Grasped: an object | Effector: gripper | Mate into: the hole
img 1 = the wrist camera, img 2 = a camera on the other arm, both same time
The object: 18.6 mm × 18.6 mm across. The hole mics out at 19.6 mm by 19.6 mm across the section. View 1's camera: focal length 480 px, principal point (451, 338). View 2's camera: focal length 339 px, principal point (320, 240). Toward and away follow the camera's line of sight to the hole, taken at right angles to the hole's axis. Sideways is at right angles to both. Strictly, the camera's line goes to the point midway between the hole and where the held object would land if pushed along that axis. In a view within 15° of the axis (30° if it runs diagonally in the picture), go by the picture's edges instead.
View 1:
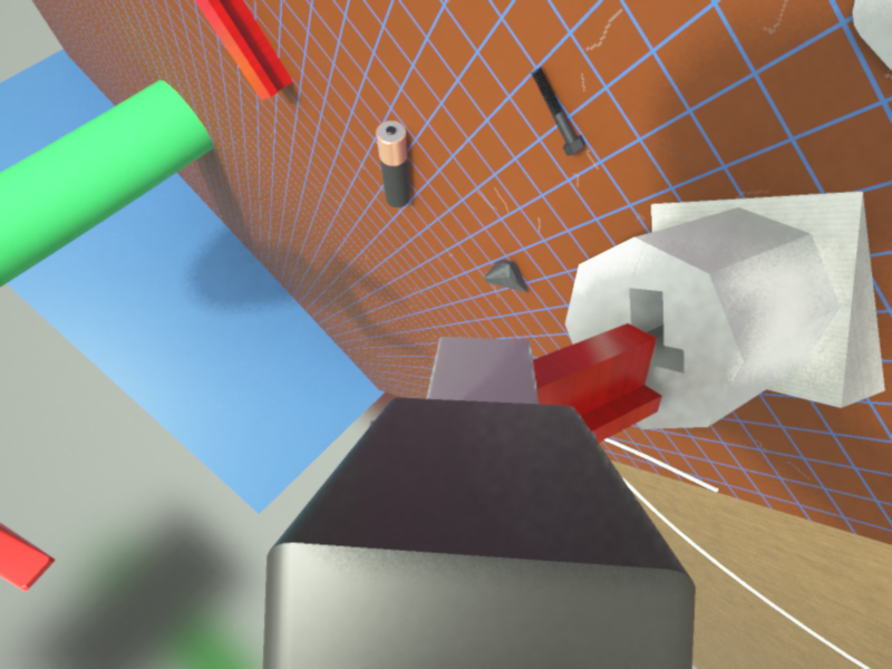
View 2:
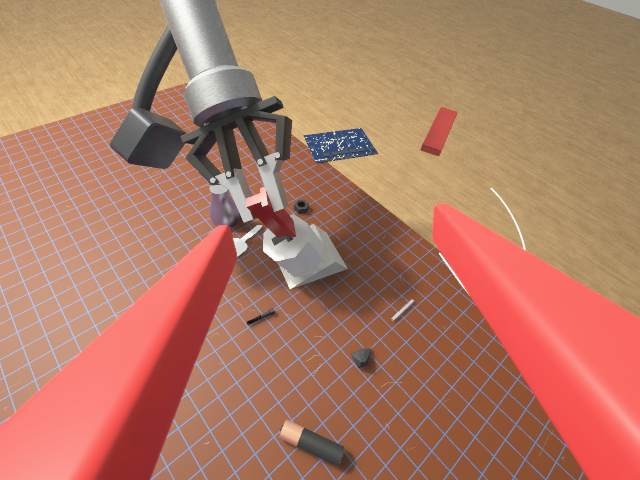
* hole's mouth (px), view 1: (646, 327)
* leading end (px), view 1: (634, 362)
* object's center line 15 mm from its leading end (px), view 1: (591, 381)
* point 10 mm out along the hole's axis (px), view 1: (619, 339)
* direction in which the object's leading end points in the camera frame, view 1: [0.85, -0.28, 0.44]
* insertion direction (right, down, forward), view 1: [0.83, -0.29, 0.47]
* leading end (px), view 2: (286, 231)
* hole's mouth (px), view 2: (281, 237)
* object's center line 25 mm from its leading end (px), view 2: (275, 219)
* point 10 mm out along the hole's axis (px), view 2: (276, 232)
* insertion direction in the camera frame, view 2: [0.33, 0.43, 0.84]
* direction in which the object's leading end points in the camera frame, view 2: [0.31, 0.41, 0.86]
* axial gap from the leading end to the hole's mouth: 4.6 mm
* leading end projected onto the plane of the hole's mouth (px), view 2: (287, 233)
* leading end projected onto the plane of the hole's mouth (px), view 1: (646, 356)
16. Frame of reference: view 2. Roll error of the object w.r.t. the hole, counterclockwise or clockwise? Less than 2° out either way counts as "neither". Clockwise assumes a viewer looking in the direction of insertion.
clockwise
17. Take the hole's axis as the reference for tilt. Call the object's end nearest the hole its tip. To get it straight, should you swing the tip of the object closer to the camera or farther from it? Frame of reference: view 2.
closer
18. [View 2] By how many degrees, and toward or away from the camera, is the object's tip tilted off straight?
2 degrees, away from the camera.
